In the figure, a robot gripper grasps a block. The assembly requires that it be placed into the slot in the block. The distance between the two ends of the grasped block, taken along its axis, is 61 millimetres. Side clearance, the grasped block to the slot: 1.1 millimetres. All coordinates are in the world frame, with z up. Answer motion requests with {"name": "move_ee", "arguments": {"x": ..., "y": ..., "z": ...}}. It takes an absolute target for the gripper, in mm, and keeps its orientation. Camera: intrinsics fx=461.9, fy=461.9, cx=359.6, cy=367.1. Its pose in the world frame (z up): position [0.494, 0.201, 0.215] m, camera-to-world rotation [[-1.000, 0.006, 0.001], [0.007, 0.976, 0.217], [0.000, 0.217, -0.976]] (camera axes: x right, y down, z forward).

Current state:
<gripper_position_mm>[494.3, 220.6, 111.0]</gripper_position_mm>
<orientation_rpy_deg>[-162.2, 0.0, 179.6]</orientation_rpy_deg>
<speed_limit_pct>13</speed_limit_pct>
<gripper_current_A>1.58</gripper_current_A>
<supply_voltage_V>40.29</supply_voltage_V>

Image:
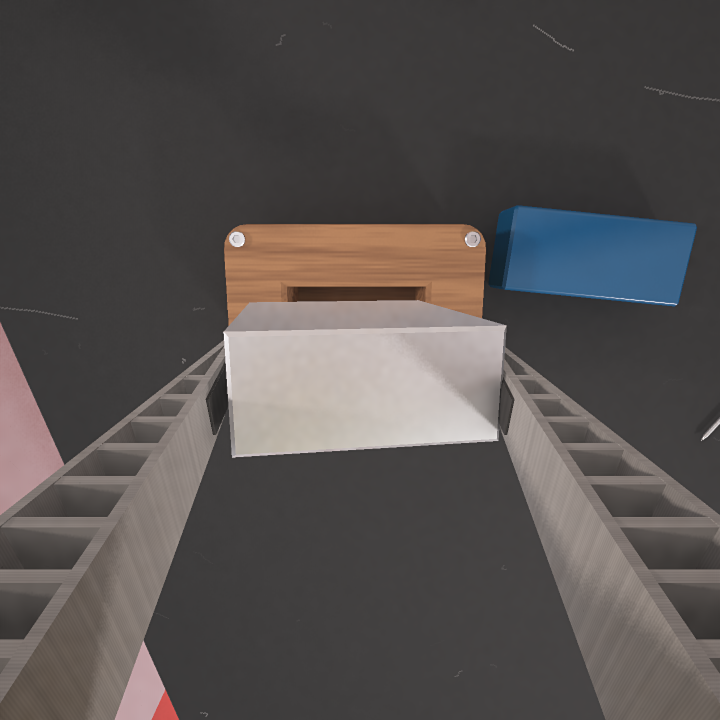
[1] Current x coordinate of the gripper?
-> 494.3 mm
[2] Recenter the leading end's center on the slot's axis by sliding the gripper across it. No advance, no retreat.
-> {"name": "move_ee", "arguments": {"x": 488.4, "y": 219.2, "z": 111.0}}
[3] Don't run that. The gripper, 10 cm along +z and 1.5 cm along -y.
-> {"name": "move_ee", "arguments": {"x": 494.3, "y": 205.6, "z": 211.0}}
